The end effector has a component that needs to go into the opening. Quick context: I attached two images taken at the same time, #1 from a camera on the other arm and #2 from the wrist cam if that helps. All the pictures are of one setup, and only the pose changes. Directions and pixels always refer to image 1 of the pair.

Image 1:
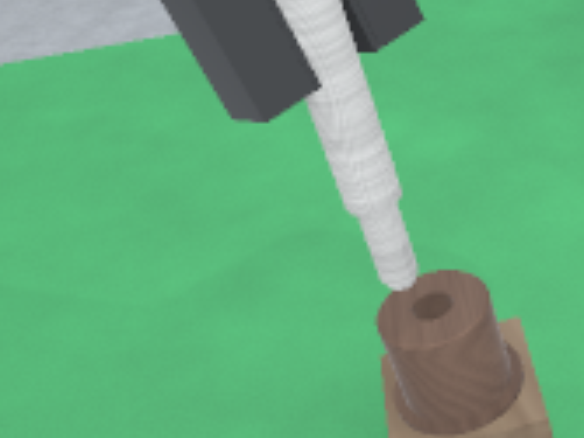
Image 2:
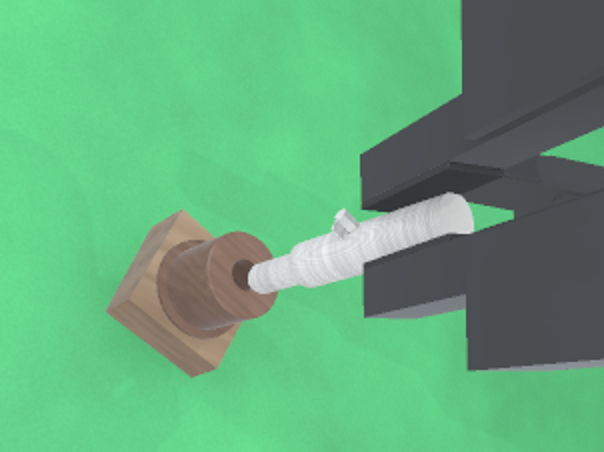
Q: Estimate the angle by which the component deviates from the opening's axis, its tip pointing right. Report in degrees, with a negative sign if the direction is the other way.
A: -1
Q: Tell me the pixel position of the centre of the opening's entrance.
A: (432, 306)

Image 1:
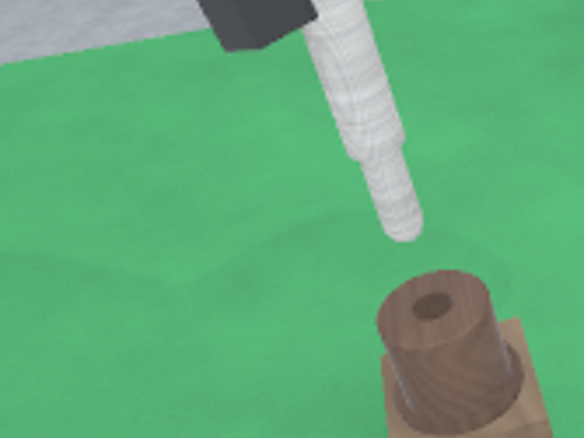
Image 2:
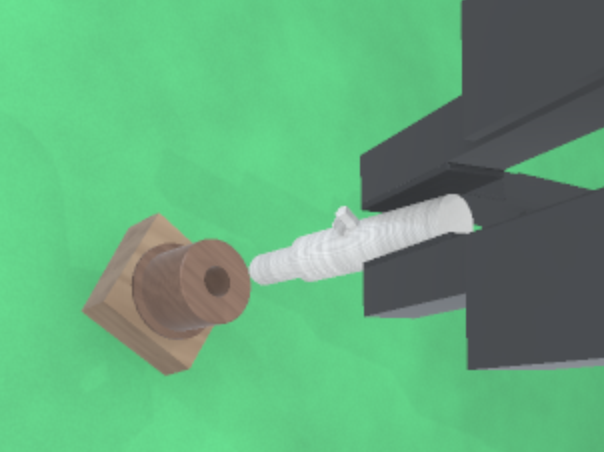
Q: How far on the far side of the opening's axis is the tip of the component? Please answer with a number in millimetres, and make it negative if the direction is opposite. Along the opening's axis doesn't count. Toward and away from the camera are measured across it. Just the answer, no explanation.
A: 0.0
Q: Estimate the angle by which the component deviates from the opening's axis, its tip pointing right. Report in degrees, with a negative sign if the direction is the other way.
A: 0
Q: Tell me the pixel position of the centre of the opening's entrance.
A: (432, 306)

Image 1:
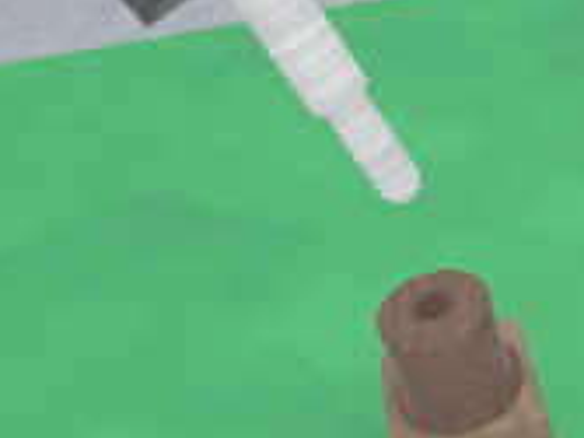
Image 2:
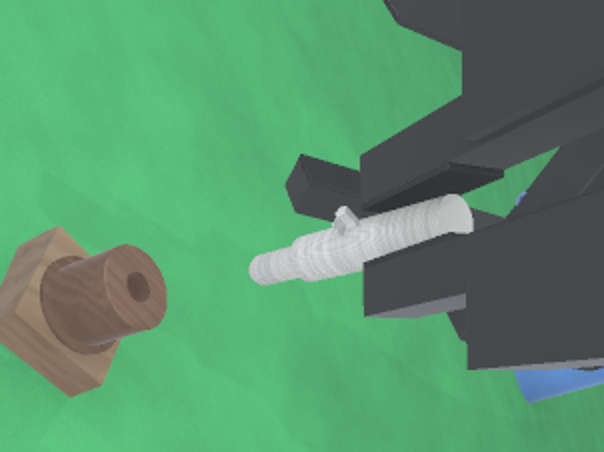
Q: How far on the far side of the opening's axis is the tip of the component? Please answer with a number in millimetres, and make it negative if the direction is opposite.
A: -8.0
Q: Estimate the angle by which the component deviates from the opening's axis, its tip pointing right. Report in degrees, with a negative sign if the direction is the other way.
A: 15
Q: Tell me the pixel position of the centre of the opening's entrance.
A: (432, 306)

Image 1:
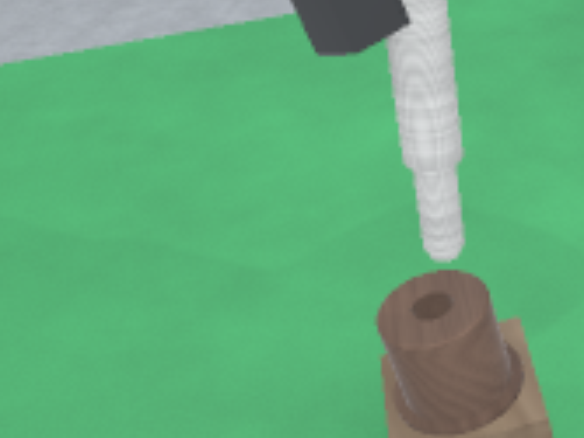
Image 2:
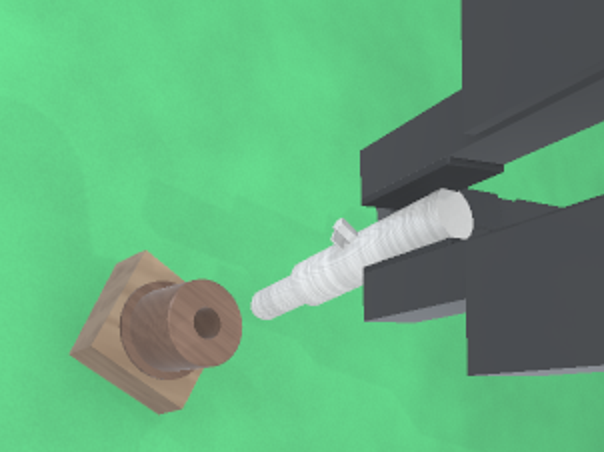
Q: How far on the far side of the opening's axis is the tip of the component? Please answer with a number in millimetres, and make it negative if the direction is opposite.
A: -3.8
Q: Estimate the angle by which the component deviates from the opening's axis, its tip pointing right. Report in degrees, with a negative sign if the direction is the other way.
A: -9
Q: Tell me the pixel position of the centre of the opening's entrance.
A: (432, 306)

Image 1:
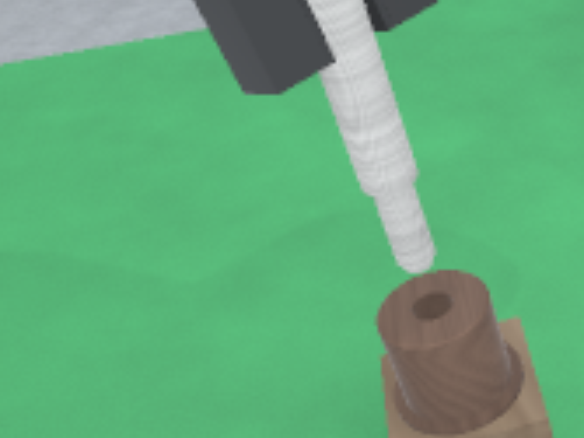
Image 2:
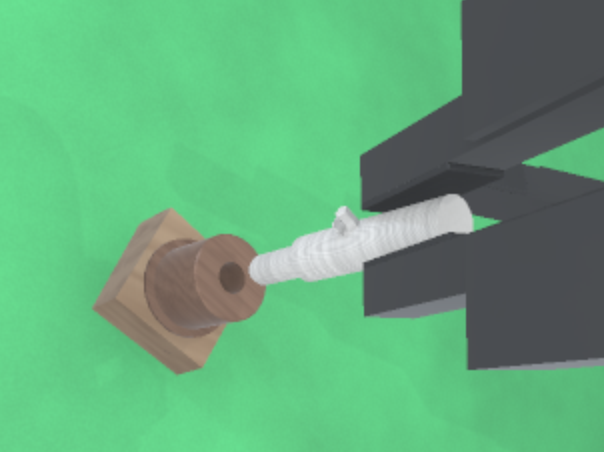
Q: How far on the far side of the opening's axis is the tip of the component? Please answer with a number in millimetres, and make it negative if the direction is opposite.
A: -0.1
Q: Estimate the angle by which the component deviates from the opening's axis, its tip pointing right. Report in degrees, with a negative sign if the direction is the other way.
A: 0
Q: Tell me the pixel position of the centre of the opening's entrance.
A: (432, 306)

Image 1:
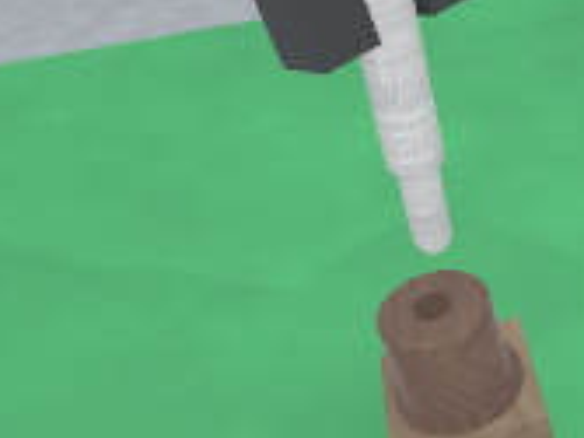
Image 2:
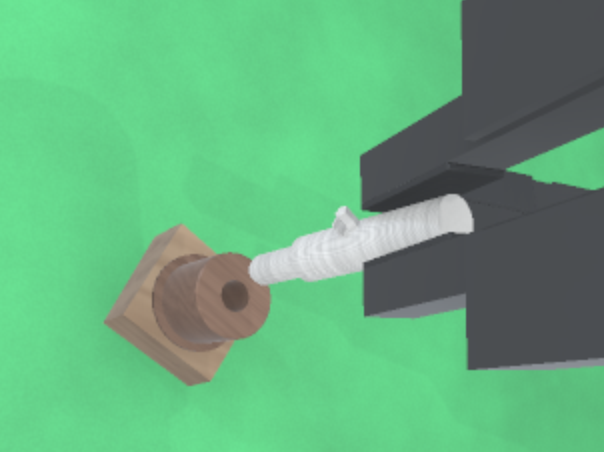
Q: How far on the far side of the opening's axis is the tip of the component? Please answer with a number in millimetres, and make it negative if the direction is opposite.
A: 2.2
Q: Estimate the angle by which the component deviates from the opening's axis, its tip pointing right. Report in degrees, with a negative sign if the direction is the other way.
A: -4
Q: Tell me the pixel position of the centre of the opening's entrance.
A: (432, 306)
